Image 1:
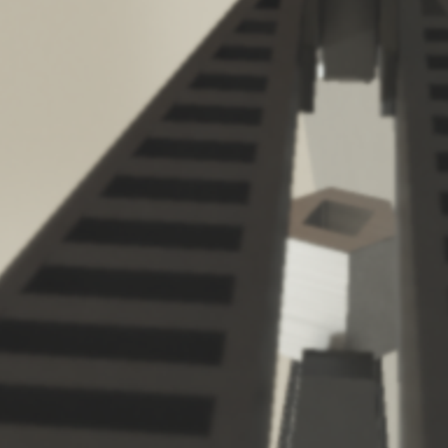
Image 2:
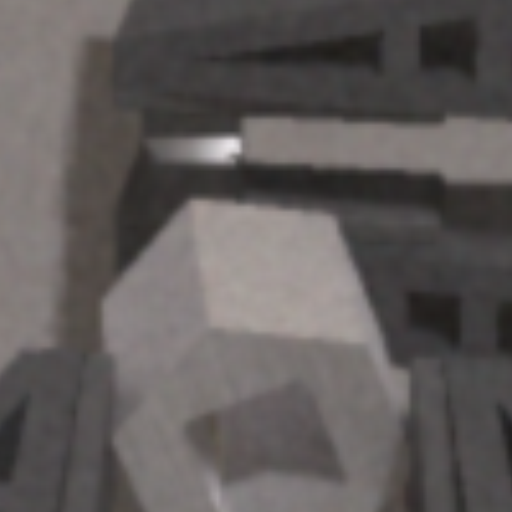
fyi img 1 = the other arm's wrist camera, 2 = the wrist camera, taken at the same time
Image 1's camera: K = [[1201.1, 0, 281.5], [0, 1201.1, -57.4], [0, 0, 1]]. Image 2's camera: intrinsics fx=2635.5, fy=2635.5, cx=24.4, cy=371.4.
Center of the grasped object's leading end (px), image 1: x=339, y=217
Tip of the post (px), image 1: x=347, y=74
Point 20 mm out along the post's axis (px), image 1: x=343, y=178
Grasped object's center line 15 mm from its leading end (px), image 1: x=336, y=294
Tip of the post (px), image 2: x=191, y=194
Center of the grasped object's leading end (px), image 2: x=240, y=315
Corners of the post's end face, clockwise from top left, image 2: x=147, y=154, x=235, y=154, x=234, y=233, x=147, y=233
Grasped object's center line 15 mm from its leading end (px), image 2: x=256, y=404
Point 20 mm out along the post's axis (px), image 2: x=190, y=292
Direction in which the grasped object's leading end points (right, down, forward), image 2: [-0.01, -0.47, 0.88]
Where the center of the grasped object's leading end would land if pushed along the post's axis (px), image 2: x=237, y=189
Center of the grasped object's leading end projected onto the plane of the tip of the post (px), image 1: x=344, y=85
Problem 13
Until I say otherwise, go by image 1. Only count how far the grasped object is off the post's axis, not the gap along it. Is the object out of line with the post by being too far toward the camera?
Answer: Yes
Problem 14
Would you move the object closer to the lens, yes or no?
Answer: No
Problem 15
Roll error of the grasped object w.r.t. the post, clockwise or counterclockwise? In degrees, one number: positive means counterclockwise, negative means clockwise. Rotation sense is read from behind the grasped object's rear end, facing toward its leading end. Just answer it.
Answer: 21.5
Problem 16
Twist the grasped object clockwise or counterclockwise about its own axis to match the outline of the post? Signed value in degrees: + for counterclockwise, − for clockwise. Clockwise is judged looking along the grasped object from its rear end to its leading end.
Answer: -21.5
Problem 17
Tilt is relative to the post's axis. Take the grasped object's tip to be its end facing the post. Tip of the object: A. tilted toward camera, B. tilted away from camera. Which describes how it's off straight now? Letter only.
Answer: B
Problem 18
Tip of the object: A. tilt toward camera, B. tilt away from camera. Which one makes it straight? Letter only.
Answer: A
